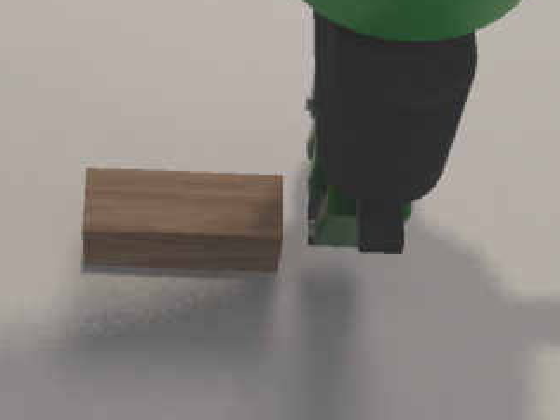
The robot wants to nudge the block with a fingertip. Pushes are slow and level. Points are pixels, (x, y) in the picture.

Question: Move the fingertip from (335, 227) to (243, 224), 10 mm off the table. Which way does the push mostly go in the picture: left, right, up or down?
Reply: left

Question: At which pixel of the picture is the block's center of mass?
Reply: (182, 220)

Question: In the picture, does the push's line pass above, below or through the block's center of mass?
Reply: Through it

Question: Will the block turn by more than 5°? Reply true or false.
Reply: false
